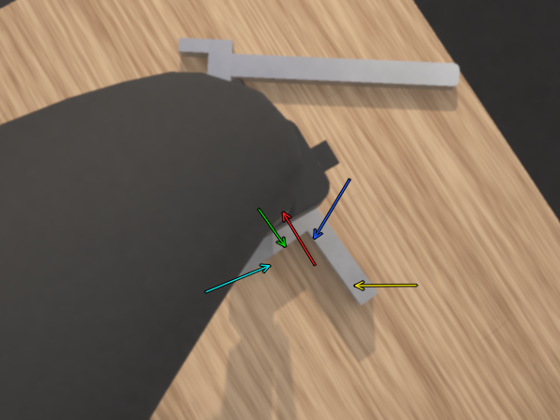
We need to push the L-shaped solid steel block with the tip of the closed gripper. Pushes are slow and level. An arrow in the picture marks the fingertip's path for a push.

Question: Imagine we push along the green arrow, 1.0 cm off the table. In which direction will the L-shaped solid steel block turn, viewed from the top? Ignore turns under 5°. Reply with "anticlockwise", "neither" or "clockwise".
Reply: anticlockwise
